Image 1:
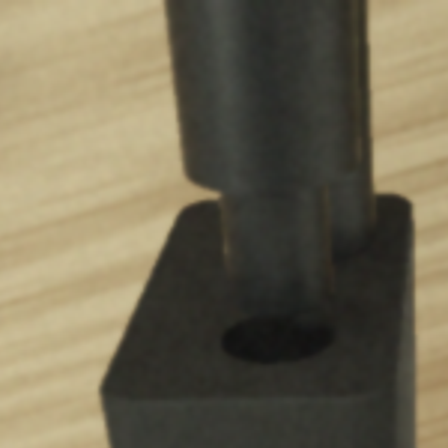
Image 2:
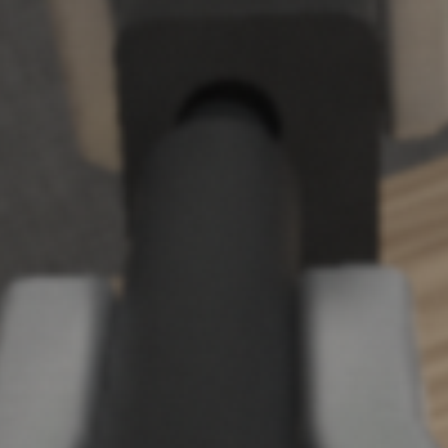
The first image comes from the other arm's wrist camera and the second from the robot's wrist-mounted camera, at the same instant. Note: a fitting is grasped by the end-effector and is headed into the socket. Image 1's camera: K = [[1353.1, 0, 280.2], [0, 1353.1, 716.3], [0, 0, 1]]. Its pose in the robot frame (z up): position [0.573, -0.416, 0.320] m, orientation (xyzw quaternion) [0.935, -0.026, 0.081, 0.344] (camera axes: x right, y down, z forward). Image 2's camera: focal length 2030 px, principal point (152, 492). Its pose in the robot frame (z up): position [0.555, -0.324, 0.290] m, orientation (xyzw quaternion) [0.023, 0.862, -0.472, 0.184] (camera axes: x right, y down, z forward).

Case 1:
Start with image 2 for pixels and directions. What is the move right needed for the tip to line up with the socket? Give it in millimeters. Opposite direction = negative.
0

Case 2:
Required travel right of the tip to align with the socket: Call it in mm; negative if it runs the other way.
0

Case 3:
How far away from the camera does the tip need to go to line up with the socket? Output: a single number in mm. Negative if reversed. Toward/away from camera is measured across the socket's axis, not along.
0
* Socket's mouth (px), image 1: (278, 337)
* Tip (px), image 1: (281, 295)
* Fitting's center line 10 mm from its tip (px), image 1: (269, 128)
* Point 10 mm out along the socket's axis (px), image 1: (264, 176)
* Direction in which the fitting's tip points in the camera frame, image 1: [0.07, 0.75, 0.66]
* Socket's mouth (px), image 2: (228, 128)
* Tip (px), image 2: (221, 145)
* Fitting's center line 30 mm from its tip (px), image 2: (204, 355)
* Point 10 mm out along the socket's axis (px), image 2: (225, 188)
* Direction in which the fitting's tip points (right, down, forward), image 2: [0.06, -0.53, 0.84]
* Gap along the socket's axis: 3 mm
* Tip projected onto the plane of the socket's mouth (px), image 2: (222, 129)
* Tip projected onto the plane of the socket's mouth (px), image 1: (284, 336)
